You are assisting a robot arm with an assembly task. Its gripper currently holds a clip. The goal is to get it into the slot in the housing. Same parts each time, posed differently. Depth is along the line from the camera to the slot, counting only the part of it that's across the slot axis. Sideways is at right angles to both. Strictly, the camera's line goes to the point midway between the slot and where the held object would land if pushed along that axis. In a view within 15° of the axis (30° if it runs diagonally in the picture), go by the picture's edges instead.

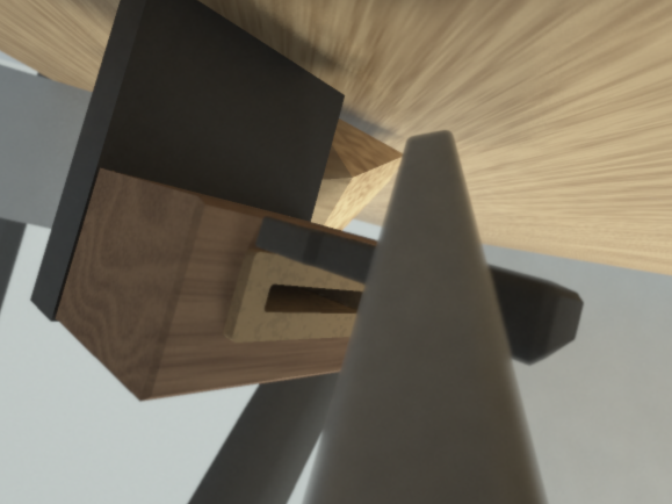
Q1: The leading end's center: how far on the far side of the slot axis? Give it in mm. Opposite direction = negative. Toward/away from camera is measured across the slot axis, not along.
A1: -13.3
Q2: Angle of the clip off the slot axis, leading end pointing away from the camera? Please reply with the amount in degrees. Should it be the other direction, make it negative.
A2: -6
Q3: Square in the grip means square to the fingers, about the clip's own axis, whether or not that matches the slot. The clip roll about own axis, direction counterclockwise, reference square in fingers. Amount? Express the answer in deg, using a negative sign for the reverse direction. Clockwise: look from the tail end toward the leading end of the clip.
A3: 29
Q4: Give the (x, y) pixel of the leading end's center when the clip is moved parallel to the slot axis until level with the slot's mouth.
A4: (291, 235)

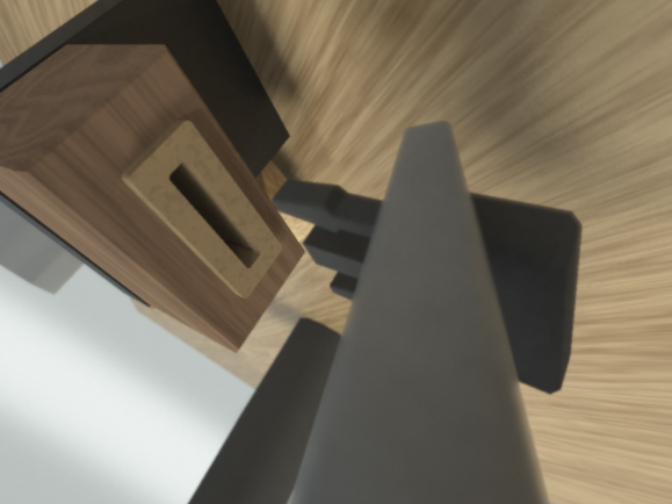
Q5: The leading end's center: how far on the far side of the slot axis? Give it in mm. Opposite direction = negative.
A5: -2.2
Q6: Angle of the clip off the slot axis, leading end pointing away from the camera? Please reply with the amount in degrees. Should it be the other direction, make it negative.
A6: 0
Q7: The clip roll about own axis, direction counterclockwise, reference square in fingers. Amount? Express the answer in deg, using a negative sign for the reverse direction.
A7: 0
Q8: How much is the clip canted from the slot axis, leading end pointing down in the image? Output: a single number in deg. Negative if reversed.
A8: 0
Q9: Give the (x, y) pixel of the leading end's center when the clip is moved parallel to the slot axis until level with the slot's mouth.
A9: (213, 211)

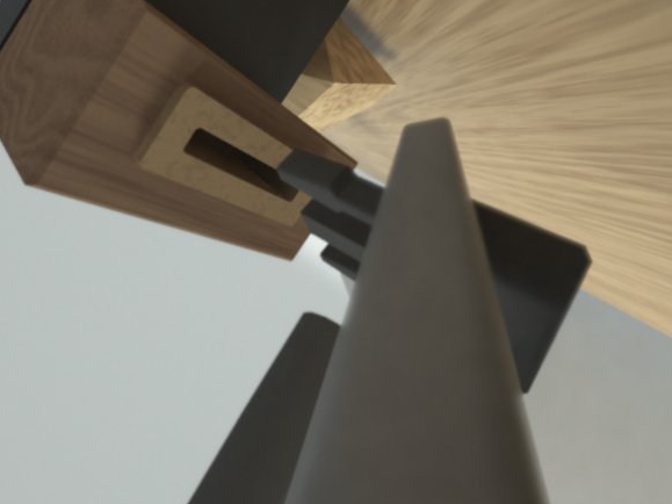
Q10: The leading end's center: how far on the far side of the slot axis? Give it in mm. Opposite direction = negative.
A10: -2.3
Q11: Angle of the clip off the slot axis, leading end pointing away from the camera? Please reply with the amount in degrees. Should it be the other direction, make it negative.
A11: -4
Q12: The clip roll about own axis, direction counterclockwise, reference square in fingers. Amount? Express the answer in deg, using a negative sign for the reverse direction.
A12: 0
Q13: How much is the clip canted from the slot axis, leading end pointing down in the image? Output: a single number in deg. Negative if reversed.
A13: 9
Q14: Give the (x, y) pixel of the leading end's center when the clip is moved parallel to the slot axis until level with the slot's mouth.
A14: (247, 159)

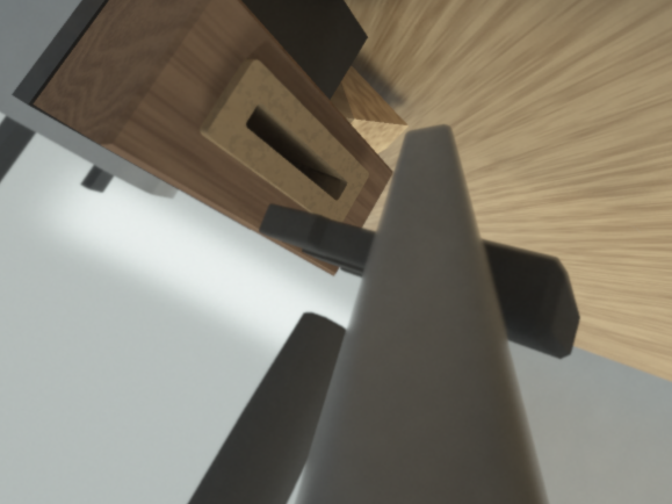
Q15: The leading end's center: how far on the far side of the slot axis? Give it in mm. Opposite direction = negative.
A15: -3.4
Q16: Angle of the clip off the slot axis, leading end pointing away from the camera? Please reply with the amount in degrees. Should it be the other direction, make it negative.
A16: -6
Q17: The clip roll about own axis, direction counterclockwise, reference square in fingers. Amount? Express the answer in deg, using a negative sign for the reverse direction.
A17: 20
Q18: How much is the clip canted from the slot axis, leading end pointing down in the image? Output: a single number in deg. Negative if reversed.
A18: 8
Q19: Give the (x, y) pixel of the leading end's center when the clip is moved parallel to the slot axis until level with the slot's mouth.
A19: (261, 214)

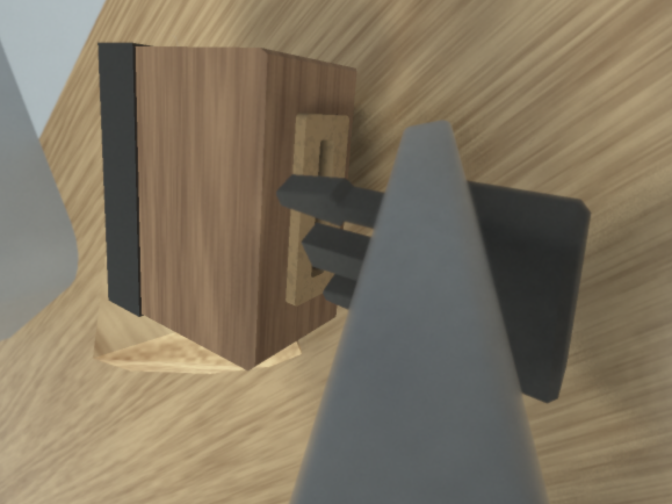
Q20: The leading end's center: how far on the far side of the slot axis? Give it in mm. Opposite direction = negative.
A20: -16.5
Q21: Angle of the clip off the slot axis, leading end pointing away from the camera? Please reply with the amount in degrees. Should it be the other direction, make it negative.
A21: 0
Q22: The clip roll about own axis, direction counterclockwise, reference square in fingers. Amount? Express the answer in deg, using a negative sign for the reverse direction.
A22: -7
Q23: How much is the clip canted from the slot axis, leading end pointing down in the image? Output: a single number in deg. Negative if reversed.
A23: 0
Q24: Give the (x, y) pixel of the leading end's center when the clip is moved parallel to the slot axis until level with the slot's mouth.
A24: (257, 227)

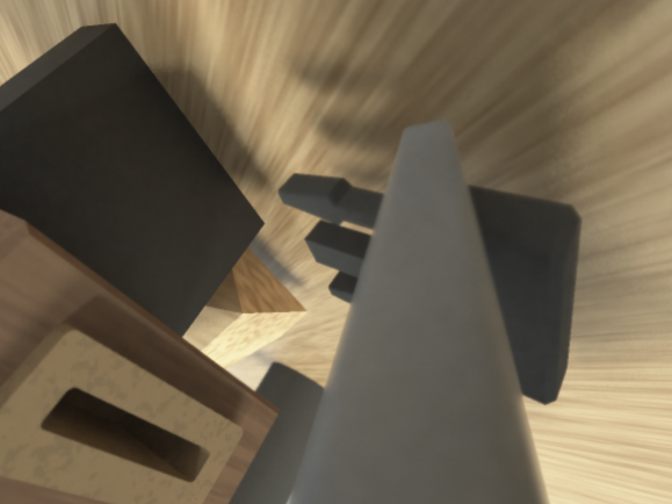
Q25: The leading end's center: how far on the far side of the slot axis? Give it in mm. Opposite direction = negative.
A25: 5.7
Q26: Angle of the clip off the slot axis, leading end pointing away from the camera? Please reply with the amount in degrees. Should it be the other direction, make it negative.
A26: 1
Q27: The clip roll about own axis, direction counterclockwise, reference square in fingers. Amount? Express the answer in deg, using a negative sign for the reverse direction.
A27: -5
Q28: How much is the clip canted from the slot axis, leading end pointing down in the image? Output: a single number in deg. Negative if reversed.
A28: -3
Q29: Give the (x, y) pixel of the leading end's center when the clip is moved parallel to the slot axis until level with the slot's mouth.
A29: (284, 231)

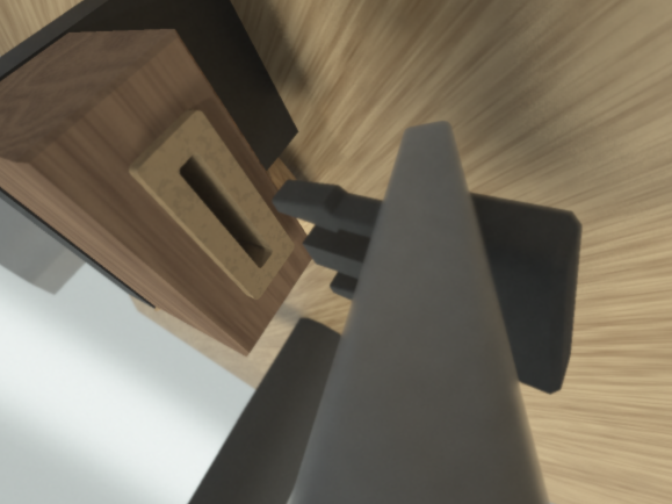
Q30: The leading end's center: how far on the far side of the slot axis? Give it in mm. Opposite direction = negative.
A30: 0.0
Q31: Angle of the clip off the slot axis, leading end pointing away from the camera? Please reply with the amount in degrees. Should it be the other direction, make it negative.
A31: 0
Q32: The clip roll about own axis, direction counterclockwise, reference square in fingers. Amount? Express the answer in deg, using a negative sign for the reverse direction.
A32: 0
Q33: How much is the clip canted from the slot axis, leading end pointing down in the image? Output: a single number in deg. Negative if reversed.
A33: 0
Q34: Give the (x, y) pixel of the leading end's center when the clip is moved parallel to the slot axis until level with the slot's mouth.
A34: (232, 216)

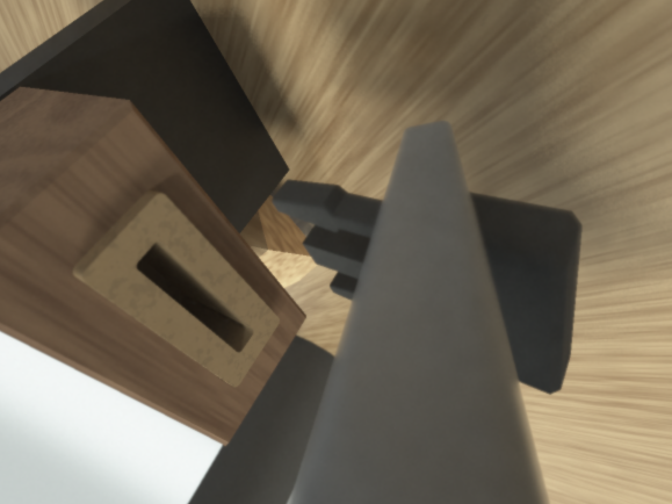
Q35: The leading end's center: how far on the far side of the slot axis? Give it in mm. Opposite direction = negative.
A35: 4.1
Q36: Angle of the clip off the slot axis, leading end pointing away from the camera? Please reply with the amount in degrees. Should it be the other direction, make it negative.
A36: 0
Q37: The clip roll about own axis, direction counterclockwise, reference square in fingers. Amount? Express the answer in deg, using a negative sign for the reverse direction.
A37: 0
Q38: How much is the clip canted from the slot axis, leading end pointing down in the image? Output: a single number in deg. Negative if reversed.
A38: 0
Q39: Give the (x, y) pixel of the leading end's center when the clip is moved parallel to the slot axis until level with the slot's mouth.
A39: (259, 225)
